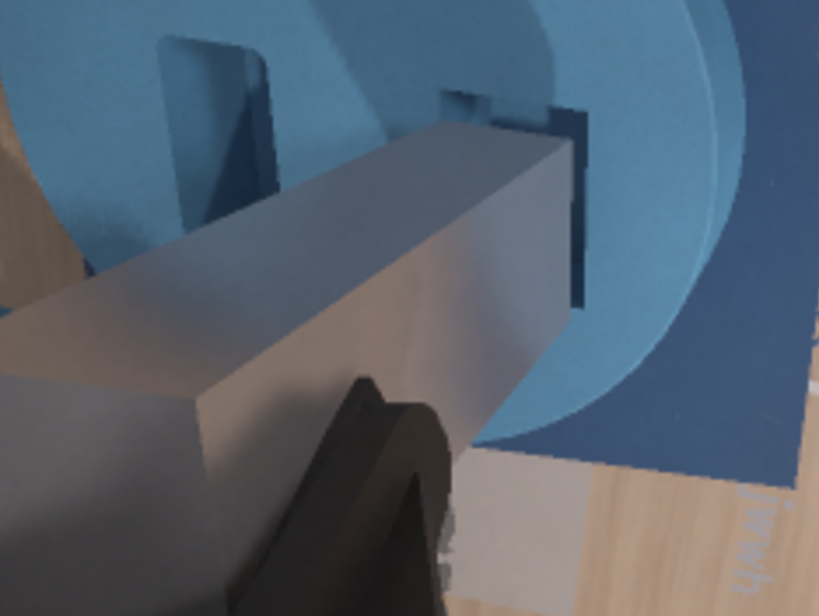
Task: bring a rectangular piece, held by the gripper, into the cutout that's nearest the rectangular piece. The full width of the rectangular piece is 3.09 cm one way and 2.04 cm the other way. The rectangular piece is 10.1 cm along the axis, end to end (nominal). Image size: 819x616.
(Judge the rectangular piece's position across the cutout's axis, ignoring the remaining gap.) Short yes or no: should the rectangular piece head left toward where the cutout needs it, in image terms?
Yes

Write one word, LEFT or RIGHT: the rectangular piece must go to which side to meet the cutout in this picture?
LEFT

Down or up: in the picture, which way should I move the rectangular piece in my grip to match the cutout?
up

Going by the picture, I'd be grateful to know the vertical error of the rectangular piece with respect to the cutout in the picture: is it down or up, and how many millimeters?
Down, 1 mm

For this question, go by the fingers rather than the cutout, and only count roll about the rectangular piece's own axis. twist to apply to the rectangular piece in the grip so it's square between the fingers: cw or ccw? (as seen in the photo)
ccw

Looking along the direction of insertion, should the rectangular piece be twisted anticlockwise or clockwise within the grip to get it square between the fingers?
anticlockwise
